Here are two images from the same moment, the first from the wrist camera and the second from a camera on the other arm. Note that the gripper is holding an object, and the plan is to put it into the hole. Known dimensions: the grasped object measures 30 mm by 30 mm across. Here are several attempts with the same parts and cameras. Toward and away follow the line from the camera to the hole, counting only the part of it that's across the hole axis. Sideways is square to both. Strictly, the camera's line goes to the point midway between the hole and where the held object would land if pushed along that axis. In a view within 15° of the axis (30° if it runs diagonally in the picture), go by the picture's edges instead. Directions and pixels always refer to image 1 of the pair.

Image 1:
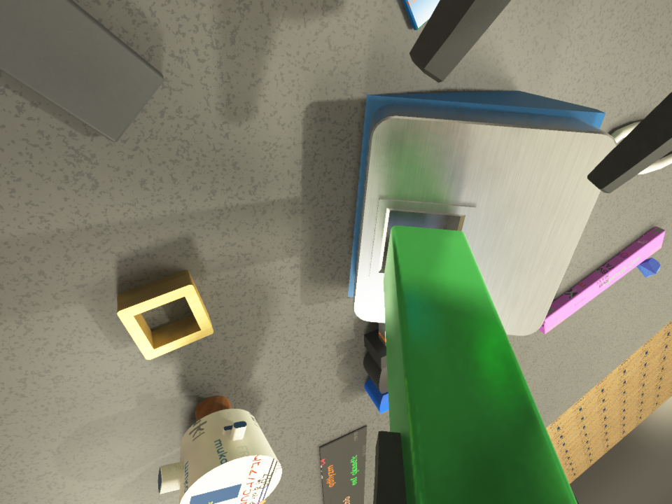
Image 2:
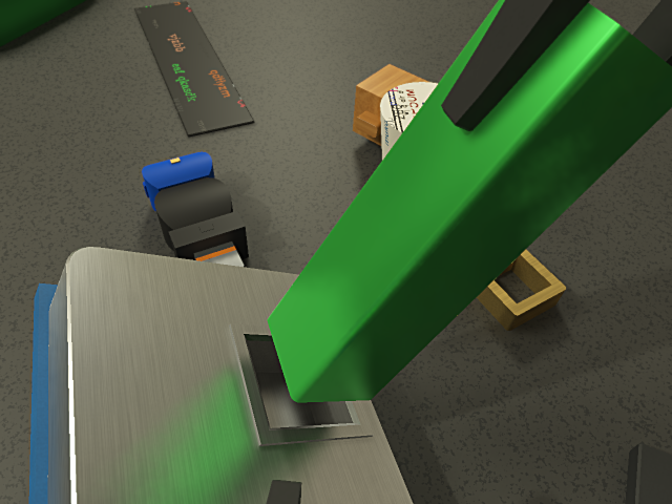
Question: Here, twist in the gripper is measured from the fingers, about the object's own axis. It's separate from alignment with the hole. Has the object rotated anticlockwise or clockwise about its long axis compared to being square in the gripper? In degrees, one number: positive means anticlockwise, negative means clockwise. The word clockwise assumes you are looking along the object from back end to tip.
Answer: 0
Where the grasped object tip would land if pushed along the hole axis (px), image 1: (419, 245)

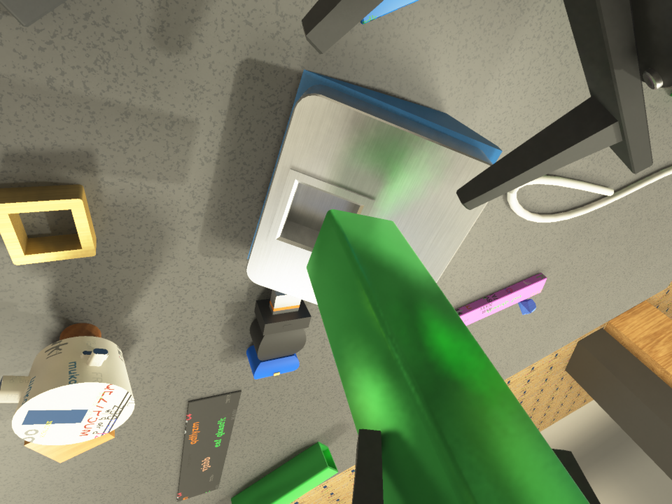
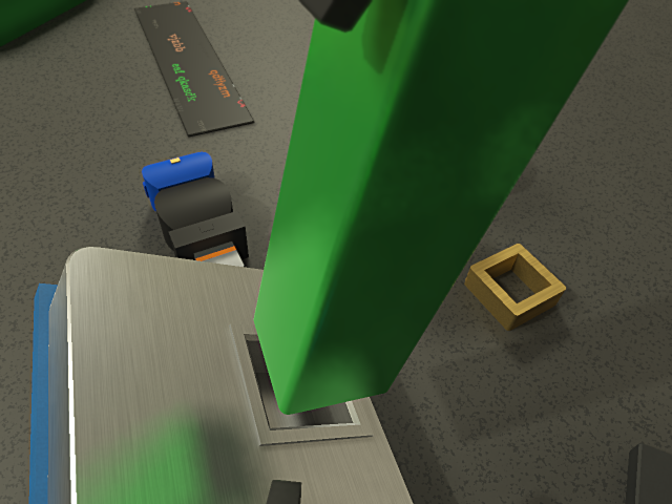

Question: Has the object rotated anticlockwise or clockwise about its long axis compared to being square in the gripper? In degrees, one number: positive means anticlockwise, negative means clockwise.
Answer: -17
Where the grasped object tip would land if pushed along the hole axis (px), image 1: (353, 215)

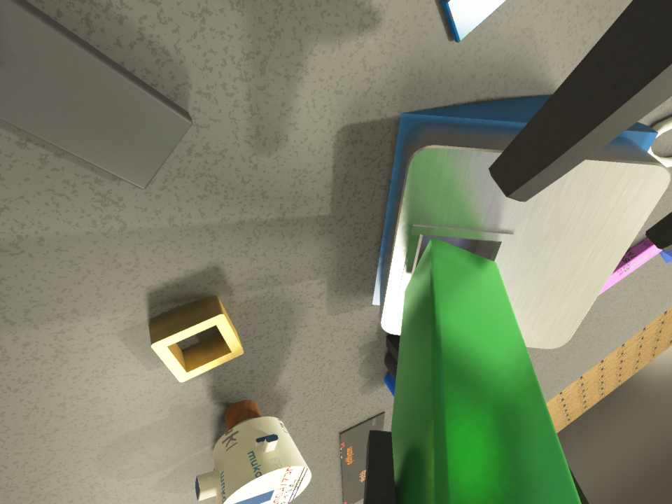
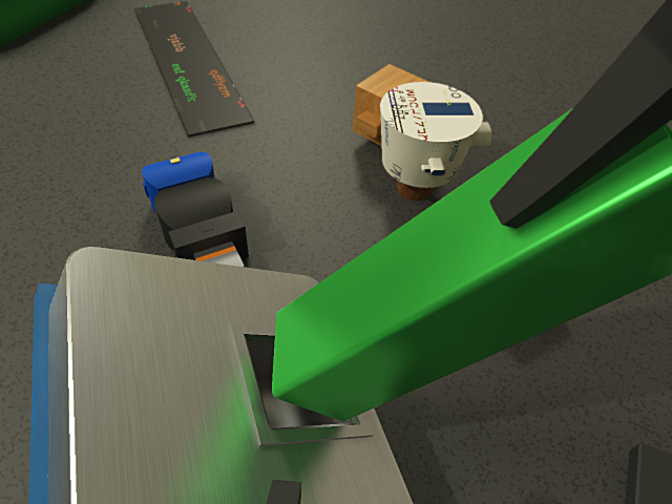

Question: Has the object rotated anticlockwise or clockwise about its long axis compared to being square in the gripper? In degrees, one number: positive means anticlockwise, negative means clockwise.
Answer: -15
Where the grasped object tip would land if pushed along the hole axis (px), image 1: (447, 271)

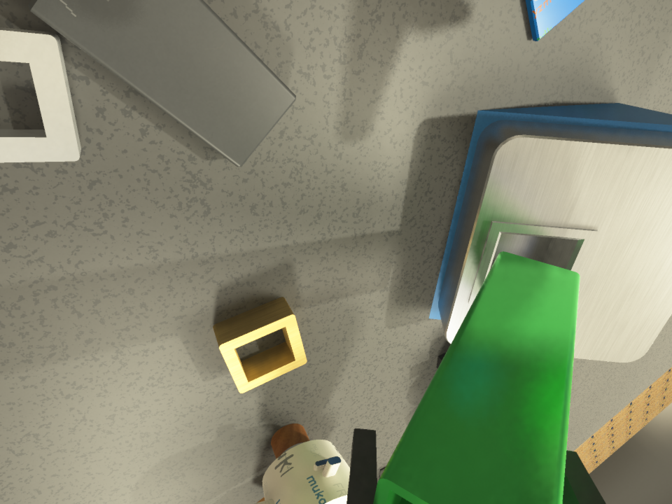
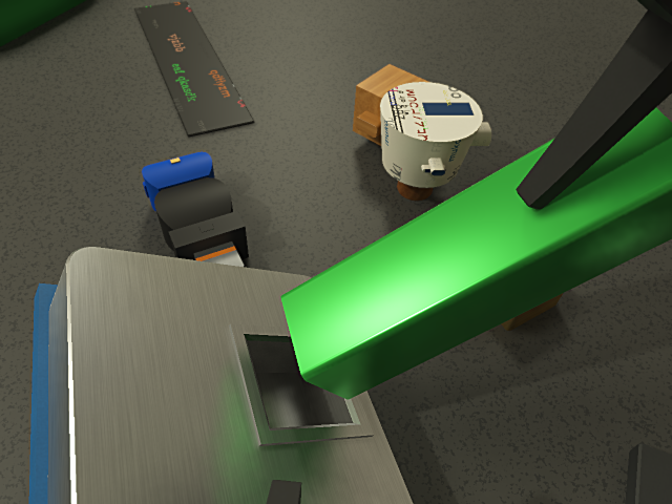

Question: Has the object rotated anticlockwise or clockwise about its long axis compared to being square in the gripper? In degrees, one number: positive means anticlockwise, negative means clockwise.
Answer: -1
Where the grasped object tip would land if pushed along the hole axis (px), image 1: (520, 280)

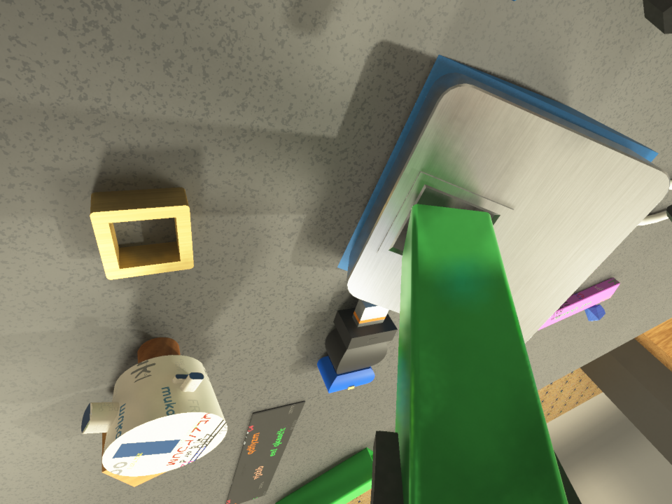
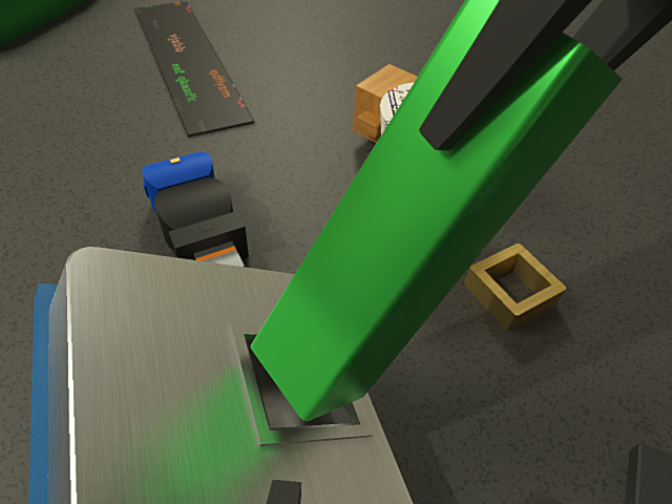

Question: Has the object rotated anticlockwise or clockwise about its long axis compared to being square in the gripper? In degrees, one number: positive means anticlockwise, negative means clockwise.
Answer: 0
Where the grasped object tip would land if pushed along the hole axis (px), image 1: (442, 233)

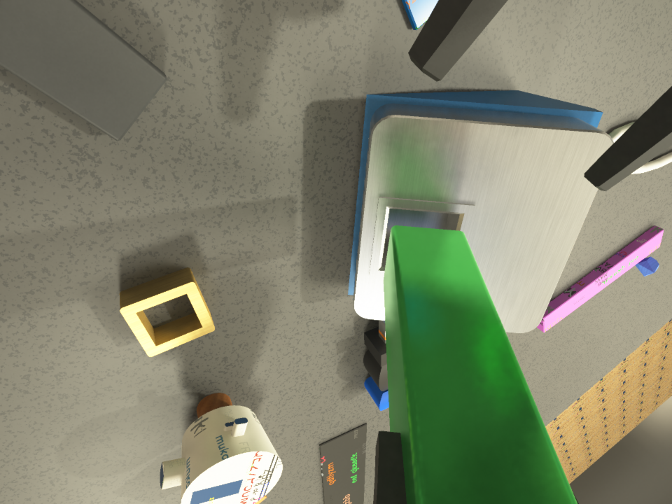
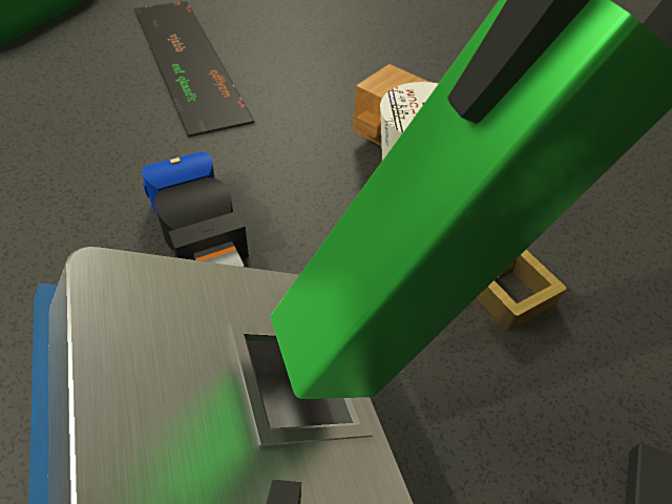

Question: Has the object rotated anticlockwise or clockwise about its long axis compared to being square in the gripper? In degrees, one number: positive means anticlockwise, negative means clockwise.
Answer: 0
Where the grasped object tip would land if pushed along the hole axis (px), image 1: (418, 243)
